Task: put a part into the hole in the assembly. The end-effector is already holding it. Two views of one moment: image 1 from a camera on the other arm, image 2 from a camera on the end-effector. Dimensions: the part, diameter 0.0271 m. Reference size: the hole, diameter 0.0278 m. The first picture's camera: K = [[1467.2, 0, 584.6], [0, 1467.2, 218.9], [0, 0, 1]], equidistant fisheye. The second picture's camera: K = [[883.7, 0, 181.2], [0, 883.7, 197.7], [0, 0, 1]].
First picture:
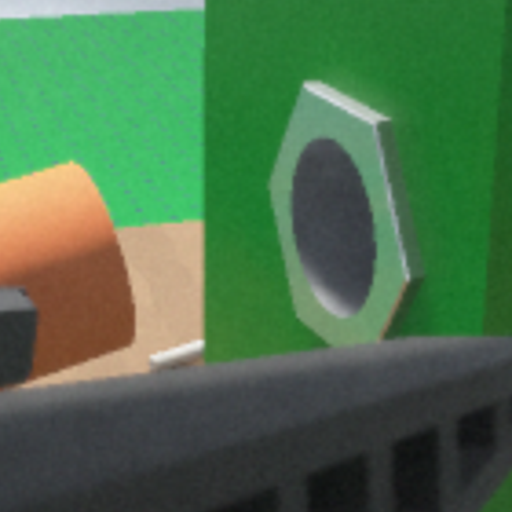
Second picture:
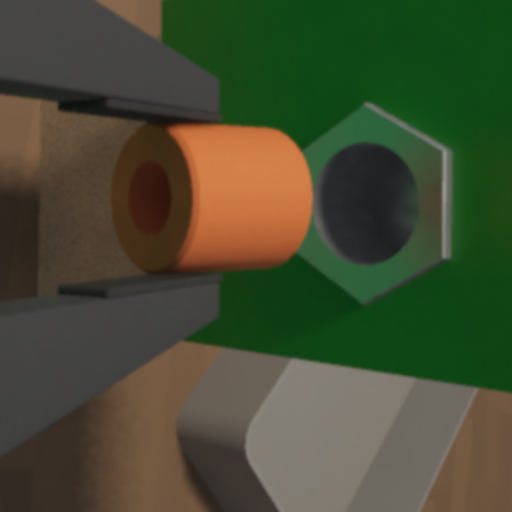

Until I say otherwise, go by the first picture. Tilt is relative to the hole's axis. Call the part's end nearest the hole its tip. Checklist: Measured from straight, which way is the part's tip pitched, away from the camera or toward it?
The tip is pitched 3° toward the camera.
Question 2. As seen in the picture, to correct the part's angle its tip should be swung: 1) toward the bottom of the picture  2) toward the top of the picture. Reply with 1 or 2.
1
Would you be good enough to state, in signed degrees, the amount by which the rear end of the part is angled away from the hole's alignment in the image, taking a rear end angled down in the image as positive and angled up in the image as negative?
+9°
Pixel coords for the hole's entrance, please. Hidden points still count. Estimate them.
[331, 227]
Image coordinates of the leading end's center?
[97, 255]
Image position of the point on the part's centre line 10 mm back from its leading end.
[32, 277]
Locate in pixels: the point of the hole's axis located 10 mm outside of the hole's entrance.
[272, 236]
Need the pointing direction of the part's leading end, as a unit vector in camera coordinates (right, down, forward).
[0.79, -0.29, 0.54]
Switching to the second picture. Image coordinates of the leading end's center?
[262, 198]
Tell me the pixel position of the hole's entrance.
[363, 203]
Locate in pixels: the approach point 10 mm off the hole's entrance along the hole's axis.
[338, 203]
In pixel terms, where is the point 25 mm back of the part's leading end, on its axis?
[156, 198]
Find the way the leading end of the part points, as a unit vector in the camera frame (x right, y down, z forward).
[0.80, 0.00, 0.60]
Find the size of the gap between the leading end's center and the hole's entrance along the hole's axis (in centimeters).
3.75 cm
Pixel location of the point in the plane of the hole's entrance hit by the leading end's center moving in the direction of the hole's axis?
[367, 201]
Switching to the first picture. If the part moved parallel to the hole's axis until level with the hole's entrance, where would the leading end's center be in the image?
[329, 219]
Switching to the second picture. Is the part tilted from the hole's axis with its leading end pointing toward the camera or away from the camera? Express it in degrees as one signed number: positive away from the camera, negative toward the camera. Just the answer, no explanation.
-9
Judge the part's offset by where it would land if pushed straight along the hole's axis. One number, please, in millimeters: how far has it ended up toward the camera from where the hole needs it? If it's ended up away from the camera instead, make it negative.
+1.1 mm
